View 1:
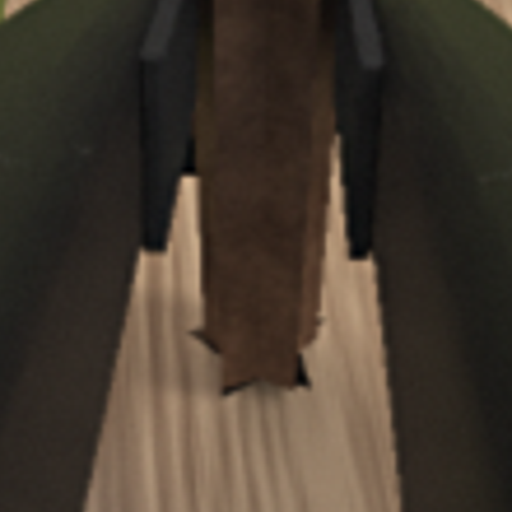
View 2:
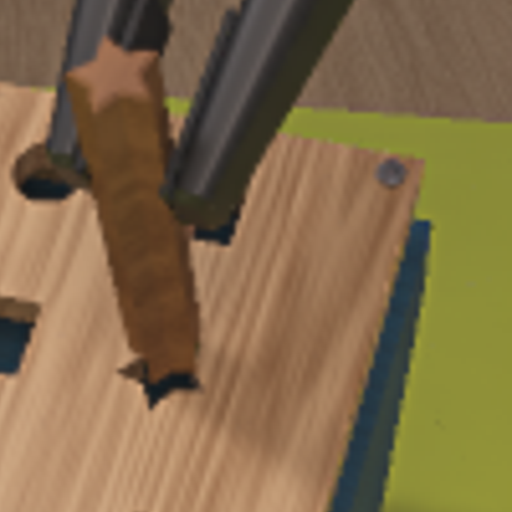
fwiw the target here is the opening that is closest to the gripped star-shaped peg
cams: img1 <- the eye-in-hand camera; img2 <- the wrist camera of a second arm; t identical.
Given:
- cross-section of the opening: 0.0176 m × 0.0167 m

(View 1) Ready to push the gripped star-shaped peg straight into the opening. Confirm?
No. Twist the gripped star-shaped peg 8° counterclockwise, as seen from its rear end. Shift the gripped star-shaped peg 2.6 mm to the far side. Then guide it straight in.
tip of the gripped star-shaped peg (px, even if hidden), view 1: (259, 354)
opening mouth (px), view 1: (259, 343)
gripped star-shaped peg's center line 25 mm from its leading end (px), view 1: (262, 217)
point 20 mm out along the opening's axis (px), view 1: (258, 242)
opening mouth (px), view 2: (163, 368)
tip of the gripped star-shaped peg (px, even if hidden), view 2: (168, 353)
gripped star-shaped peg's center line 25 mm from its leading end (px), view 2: (153, 277)
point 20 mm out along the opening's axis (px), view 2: (155, 308)
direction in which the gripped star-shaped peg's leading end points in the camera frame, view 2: [0.14, 0.35, 0.93]
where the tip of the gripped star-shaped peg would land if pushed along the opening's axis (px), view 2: (169, 357)
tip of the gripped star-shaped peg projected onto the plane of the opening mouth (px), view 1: (259, 360)
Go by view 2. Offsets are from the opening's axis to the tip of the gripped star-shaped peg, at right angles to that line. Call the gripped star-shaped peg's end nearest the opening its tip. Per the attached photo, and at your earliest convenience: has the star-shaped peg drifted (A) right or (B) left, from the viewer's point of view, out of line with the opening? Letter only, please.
A
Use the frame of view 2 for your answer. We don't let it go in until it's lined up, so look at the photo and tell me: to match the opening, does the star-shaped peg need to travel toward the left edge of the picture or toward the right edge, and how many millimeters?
Toward the left edge, 1.3 mm
